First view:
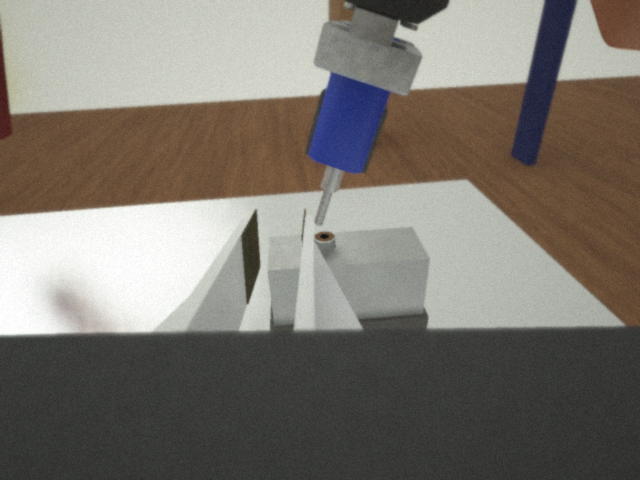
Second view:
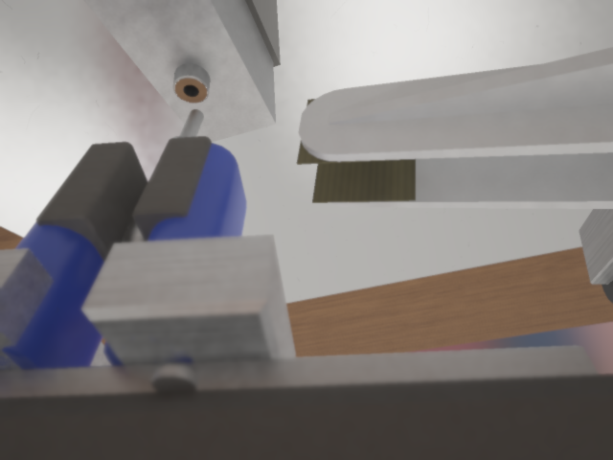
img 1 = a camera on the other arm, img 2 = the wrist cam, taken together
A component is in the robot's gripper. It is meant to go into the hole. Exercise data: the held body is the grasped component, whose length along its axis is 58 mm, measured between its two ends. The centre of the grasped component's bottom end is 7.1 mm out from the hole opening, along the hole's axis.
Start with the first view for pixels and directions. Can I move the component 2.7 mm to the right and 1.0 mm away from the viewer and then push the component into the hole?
No. Swing the component's back end 17° to the left, pivoting on its tip. Then make that move, and guide it straight in.
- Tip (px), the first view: (318, 224)
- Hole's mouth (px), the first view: (324, 236)
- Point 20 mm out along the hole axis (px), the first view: (323, 196)
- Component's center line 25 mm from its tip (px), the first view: (333, 173)
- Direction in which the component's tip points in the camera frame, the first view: [-0.27, 0.82, 0.50]
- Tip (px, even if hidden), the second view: (197, 114)
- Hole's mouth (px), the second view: (191, 90)
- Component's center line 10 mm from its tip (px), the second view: (189, 132)
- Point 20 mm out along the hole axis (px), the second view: (185, 143)
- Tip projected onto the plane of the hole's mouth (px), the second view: (198, 97)
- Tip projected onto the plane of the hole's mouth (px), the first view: (318, 237)
